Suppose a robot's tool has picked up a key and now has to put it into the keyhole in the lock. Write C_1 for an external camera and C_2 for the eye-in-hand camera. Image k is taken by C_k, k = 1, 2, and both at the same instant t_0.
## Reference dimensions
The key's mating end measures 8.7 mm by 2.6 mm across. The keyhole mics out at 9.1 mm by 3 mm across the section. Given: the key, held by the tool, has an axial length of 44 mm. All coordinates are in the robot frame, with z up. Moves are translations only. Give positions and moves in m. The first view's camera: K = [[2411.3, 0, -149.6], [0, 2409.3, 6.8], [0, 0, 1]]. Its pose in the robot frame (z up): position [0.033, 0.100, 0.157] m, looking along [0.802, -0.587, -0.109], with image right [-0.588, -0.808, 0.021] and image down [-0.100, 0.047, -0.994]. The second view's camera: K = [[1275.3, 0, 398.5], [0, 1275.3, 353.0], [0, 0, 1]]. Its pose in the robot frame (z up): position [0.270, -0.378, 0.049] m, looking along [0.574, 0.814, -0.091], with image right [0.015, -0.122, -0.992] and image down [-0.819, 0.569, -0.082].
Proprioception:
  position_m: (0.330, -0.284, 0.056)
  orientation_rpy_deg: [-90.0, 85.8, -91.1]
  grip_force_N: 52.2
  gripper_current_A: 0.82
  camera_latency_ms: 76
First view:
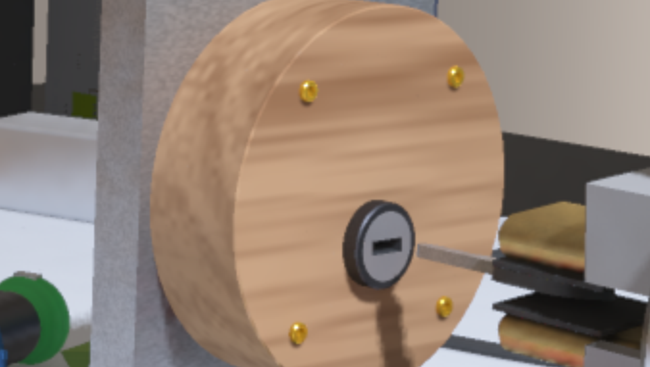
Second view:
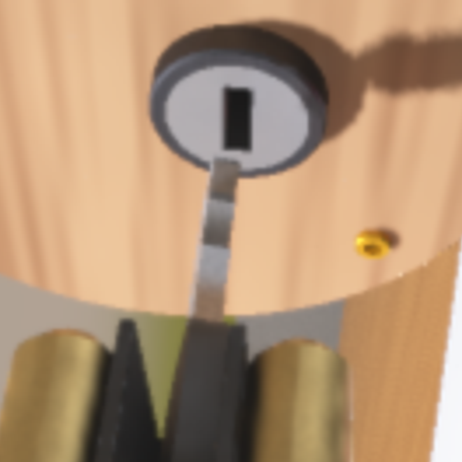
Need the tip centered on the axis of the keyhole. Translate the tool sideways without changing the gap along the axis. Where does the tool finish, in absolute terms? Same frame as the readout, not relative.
(0.330, -0.283, 0.055)
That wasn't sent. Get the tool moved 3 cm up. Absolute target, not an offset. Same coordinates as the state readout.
(0.330, -0.284, 0.086)
